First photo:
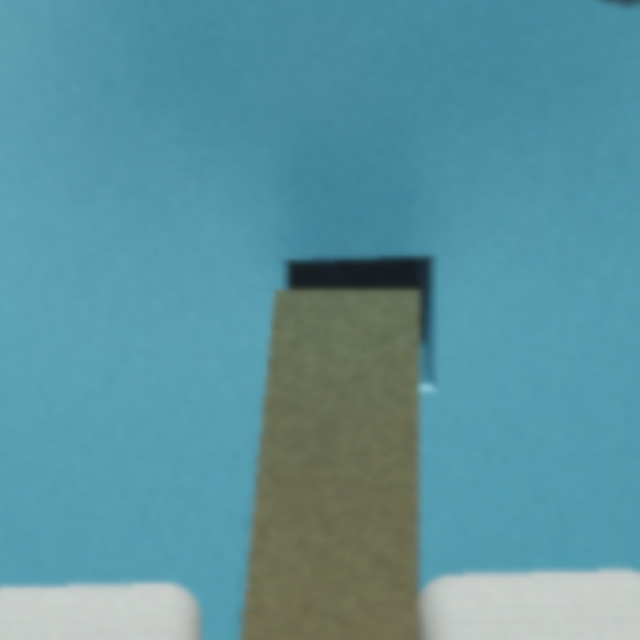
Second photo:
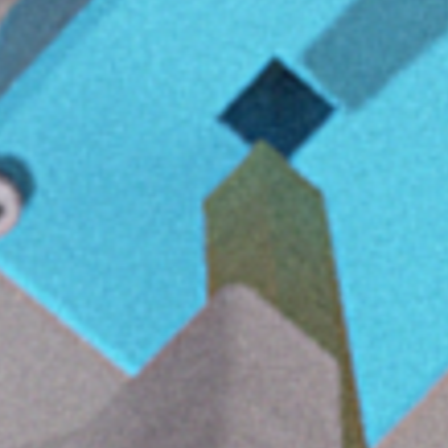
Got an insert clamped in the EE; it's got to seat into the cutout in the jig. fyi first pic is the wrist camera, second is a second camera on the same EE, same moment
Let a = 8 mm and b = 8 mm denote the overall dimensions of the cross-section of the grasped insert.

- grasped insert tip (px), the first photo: [348, 356]
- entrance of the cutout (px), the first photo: [359, 326]
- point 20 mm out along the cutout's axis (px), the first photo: [375, 501]
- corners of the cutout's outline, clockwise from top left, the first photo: [287, 264], [431, 260], [431, 387], [289, 391]
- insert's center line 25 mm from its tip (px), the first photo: [337, 582]
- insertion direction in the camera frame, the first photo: [-0.02, -0.49, 0.87]
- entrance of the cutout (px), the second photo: [278, 113]
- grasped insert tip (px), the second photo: [263, 195]
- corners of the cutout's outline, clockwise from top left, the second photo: [275, 55], [339, 109], [281, 170], [217, 117]
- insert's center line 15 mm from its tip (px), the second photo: [272, 283]
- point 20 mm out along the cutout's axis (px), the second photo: [288, 201]
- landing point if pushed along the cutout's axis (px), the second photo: [259, 148]
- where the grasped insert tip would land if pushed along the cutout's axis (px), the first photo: [341, 267]

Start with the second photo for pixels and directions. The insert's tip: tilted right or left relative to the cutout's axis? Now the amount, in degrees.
left, 1°

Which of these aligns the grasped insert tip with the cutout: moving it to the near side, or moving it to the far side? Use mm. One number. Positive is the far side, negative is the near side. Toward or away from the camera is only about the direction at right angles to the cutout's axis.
-3.4

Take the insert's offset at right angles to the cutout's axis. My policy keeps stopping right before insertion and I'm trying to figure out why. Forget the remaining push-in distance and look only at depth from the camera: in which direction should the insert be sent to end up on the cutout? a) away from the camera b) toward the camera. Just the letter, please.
b

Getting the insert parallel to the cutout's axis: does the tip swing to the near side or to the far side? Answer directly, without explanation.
far side

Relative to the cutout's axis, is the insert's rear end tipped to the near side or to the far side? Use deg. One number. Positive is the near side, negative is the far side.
-4

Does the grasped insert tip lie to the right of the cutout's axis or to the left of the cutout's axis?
left
